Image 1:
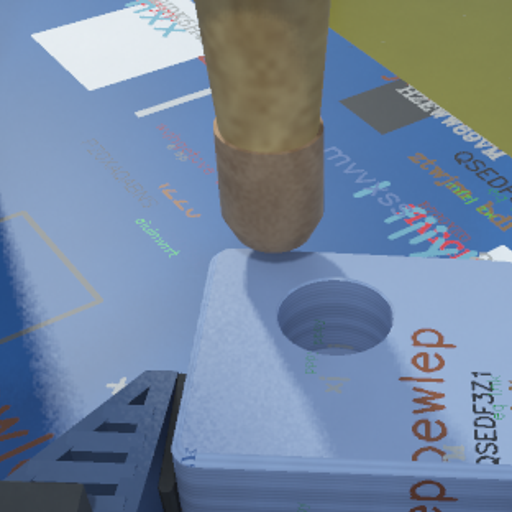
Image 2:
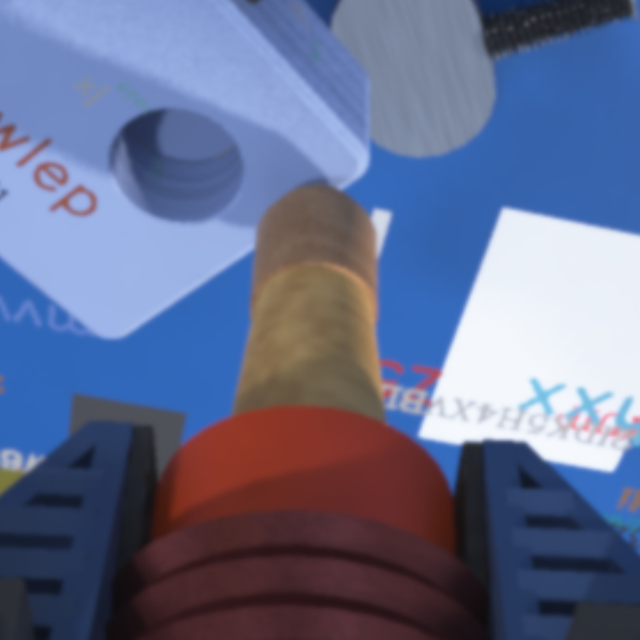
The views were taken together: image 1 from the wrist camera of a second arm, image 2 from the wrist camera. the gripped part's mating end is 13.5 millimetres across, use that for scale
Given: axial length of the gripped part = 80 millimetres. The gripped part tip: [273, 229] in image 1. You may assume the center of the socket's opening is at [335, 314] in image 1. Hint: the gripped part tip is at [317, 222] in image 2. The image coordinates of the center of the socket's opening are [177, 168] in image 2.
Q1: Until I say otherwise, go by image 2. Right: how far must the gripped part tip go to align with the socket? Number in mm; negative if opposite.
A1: -16.0

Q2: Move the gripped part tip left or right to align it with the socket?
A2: left

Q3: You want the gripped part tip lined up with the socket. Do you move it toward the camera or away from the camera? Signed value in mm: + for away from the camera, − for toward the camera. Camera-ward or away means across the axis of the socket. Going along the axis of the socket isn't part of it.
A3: -2.8

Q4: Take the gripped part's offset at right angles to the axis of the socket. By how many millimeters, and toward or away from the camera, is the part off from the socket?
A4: 2.8 mm away from the camera.

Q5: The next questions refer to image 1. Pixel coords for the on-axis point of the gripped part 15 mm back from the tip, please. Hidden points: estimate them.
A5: [268, 126]

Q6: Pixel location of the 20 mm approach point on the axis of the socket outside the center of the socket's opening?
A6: [336, 176]

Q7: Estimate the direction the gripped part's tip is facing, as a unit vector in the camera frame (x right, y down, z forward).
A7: [-0.06, 0.66, 0.75]

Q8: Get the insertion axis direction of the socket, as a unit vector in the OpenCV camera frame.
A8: [-0.06, 0.66, 0.75]

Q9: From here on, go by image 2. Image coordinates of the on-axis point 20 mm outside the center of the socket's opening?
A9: [160, 287]

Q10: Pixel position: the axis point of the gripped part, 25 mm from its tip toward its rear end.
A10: [310, 377]

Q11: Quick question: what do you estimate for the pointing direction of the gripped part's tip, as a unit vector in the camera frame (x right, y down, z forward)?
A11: [0.02, -0.79, 0.61]

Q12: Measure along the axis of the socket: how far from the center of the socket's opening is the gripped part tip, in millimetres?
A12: 2.8 mm

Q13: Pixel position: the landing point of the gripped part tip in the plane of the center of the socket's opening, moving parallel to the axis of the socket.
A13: [318, 206]

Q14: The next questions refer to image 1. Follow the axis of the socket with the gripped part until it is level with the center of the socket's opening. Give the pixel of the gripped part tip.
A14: [274, 246]
